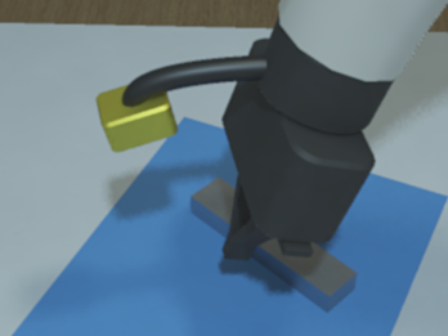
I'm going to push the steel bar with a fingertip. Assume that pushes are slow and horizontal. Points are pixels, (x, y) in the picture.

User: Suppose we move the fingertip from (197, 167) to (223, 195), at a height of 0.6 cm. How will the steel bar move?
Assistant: It slides along with almost no turn.
